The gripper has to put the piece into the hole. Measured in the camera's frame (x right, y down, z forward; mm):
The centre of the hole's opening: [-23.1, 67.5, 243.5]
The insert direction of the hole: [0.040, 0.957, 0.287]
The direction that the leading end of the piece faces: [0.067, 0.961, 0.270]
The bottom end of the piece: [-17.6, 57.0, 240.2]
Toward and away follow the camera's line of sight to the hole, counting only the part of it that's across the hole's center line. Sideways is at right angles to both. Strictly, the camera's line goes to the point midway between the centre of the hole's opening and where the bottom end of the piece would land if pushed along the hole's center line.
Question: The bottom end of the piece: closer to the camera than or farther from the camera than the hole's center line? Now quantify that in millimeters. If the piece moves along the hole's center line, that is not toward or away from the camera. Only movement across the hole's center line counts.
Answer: Closer, 1 mm
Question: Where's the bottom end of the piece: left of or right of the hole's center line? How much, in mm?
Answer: Right, 6 mm
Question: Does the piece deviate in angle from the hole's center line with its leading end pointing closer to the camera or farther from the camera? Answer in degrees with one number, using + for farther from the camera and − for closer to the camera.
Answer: -1
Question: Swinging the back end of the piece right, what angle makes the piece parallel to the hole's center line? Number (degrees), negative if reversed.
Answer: +1
